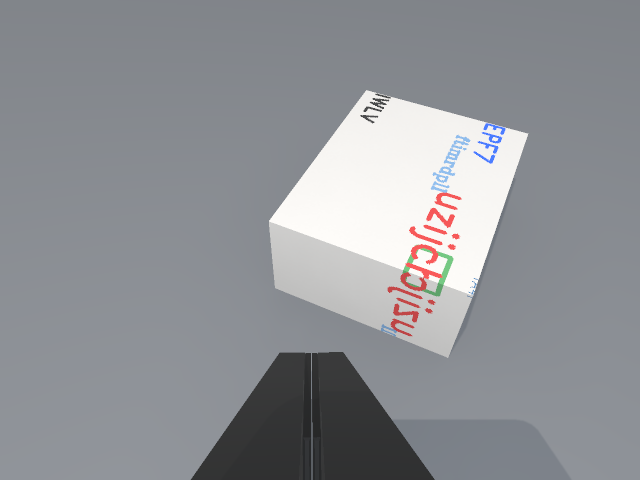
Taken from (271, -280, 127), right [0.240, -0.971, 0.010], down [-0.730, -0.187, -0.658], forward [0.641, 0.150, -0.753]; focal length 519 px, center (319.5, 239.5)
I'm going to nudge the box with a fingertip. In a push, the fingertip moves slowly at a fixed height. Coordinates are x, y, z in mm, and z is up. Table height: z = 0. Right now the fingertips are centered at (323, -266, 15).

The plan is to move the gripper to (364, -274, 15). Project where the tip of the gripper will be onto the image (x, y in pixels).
(377, 257)

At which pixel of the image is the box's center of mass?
(402, 210)

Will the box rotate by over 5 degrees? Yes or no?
No
